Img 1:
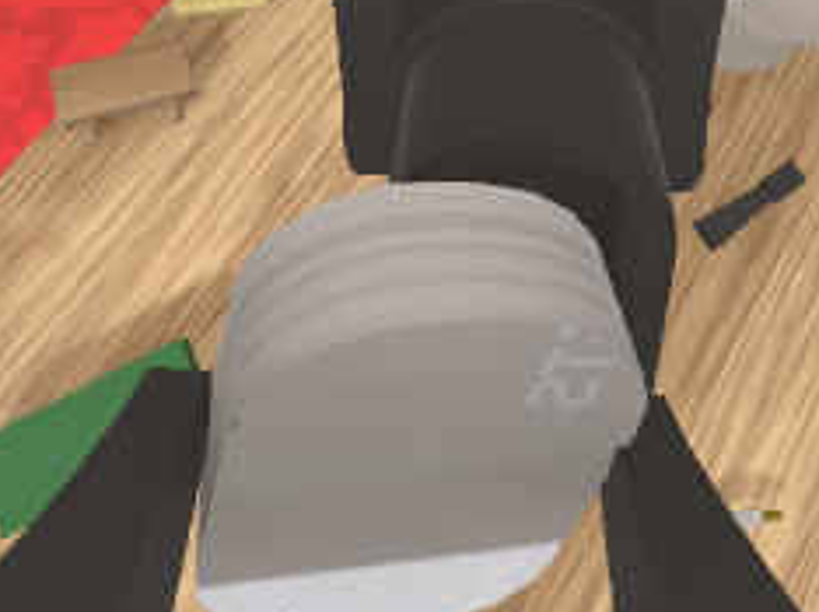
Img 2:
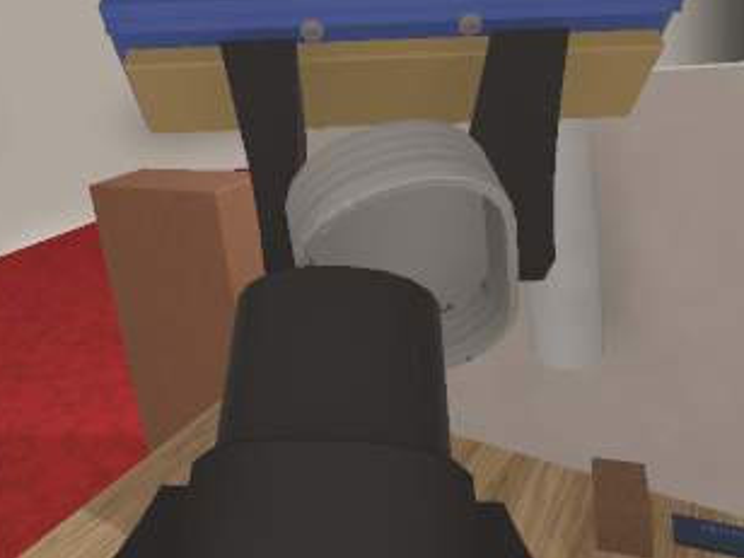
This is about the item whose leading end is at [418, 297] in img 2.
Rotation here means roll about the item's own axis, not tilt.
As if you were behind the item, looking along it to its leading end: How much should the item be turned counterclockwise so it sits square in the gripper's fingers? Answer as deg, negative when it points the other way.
11
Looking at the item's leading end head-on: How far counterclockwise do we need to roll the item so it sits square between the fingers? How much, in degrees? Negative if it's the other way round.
-11
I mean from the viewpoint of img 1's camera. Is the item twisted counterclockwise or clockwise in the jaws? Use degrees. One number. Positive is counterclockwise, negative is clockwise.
-11
